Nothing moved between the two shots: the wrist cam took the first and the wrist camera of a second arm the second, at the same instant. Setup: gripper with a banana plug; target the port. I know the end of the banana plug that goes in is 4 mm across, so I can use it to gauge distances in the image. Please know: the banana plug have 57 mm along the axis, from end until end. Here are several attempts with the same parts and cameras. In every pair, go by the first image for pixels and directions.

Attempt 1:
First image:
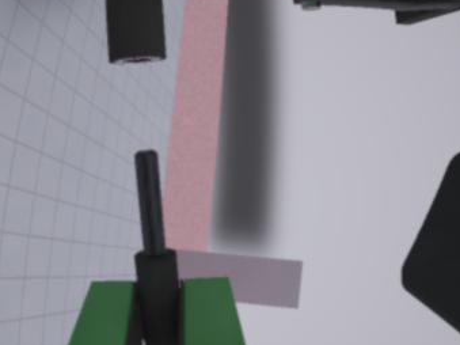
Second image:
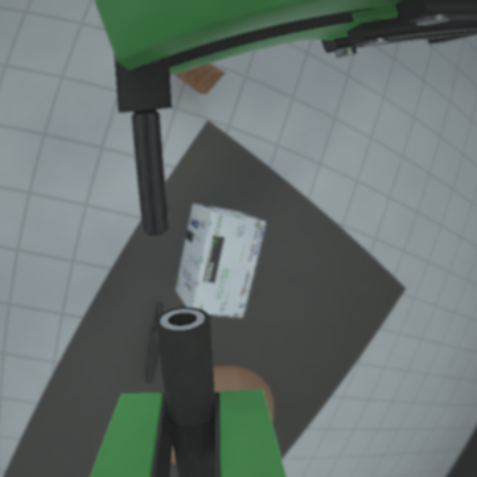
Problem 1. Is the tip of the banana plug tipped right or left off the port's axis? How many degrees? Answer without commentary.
Left, 1°

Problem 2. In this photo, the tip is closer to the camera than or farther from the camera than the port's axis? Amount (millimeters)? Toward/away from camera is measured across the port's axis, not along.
Farther, 3 mm

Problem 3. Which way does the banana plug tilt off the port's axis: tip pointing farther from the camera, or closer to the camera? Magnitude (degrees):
0°

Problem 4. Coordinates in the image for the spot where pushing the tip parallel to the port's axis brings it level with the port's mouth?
[139, 62]

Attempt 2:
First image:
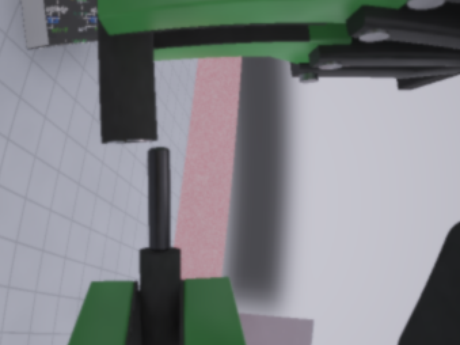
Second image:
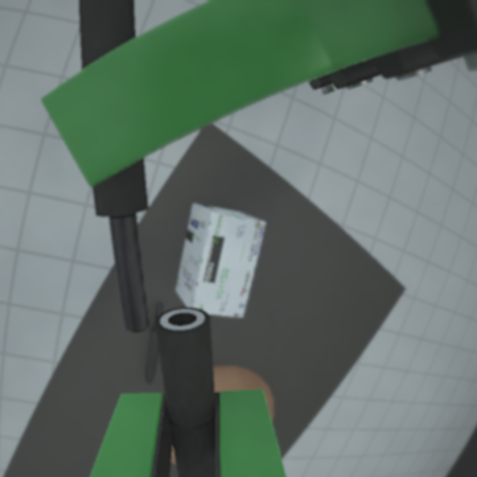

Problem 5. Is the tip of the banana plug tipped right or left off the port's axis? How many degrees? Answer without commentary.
Right, 2°

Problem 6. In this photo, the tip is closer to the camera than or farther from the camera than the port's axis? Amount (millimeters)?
Farther, 6 mm

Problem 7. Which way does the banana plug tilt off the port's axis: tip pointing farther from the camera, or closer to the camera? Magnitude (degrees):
Closer, 1°

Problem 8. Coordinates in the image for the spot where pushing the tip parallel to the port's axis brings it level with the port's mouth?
[158, 142]

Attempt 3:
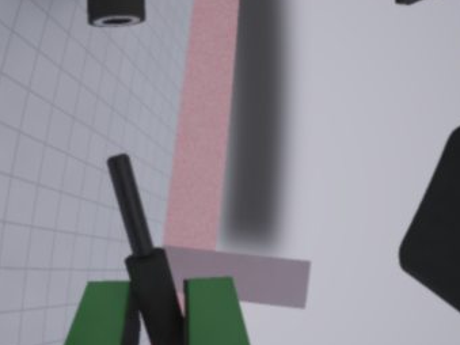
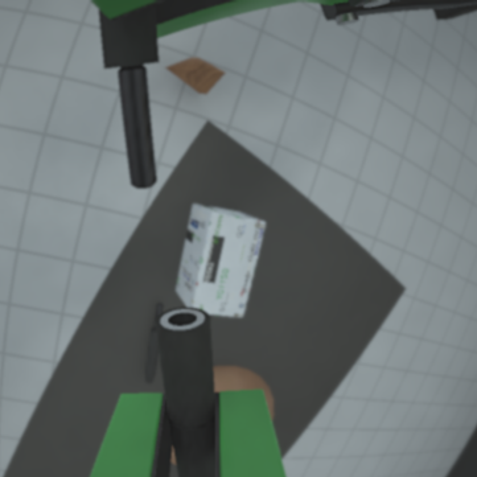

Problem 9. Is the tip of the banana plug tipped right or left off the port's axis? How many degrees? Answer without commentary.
Left, 11°

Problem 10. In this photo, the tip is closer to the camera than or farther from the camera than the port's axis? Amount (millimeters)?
Farther, 4 mm

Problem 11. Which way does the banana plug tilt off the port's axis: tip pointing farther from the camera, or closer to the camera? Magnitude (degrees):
Farther, 2°

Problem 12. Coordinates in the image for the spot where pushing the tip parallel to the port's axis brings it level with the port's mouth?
[108, 27]

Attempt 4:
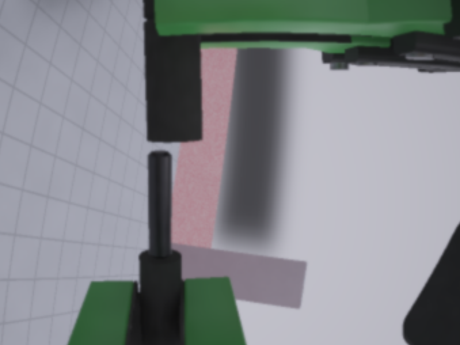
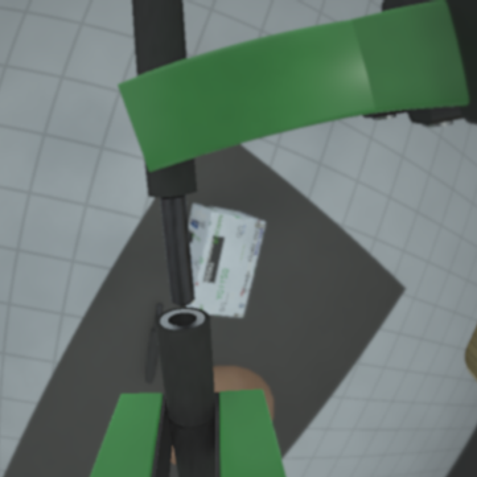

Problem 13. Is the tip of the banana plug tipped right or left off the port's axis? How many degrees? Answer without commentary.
Right, 2°

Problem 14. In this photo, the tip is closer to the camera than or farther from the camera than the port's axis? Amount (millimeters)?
0 mm

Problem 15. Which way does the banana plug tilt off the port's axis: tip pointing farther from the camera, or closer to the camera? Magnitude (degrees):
Closer, 1°

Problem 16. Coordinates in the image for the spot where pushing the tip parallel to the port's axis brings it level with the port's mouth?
[159, 140]

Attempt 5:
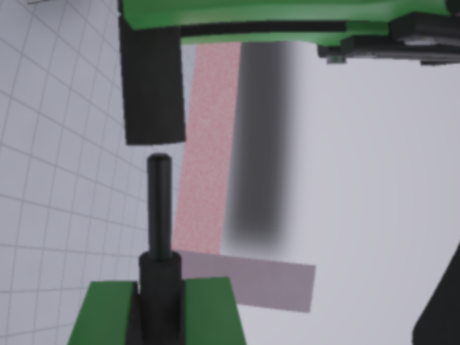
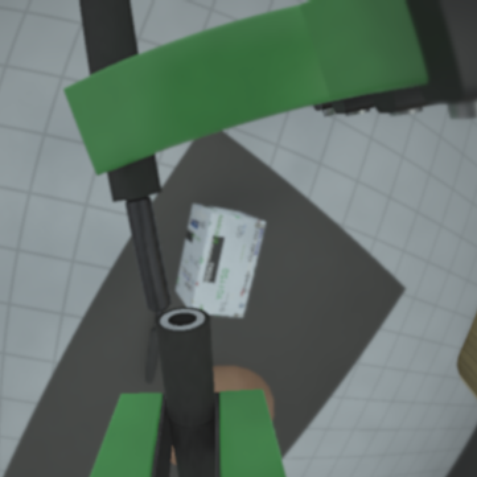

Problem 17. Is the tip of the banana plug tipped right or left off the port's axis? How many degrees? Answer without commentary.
Right, 3°

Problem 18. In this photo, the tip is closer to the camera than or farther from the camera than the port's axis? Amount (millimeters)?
Farther, 3 mm

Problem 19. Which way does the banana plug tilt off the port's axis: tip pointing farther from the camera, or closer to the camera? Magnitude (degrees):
Closer, 6°

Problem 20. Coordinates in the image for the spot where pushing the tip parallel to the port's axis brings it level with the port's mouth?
[158, 140]

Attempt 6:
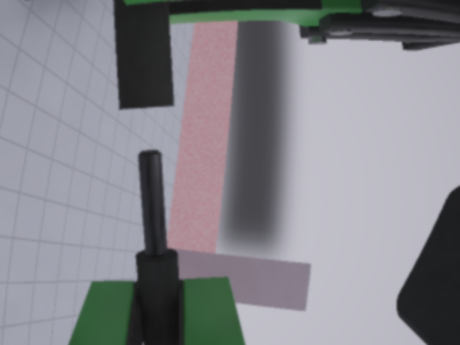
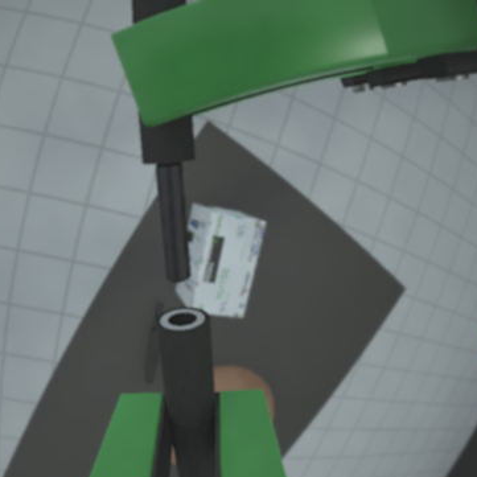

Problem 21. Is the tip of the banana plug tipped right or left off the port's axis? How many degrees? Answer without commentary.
0°

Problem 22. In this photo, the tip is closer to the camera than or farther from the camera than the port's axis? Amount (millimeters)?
0 mm

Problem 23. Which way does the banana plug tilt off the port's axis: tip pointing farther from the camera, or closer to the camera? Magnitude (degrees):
0°

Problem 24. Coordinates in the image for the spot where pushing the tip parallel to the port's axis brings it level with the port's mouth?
[146, 108]
